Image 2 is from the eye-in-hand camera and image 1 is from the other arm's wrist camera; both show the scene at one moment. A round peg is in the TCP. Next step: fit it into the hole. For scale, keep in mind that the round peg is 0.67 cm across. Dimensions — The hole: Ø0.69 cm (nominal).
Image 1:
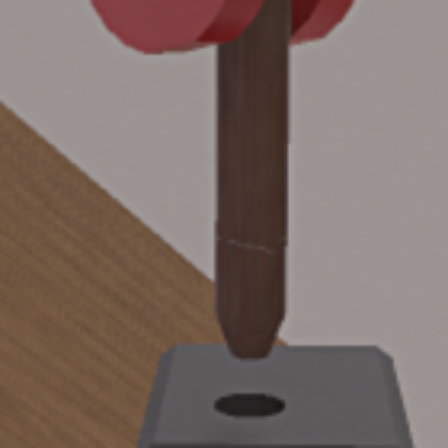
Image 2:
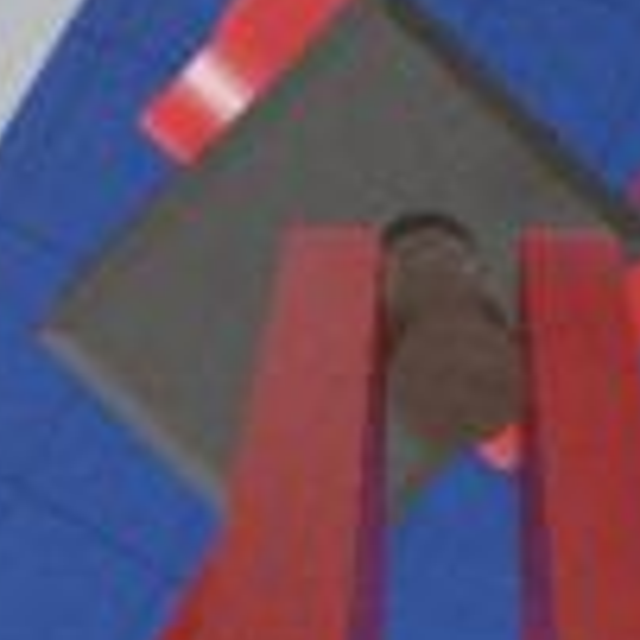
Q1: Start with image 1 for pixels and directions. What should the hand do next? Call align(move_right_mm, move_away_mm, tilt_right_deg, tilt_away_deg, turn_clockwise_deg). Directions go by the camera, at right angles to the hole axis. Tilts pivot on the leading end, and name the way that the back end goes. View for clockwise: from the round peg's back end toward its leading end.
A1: align(0.0, 0.0, 0, 0, 0)
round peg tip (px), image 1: (250, 353)
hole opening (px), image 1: (249, 405)
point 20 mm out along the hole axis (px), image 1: (251, 198)
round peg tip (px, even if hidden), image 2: (428, 275)
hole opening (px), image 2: (425, 265)
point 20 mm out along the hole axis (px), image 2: (437, 309)
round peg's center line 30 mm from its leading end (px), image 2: (447, 349)
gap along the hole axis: 5 mm
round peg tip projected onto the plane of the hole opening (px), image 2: (425, 265)
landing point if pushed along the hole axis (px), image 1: (249, 405)
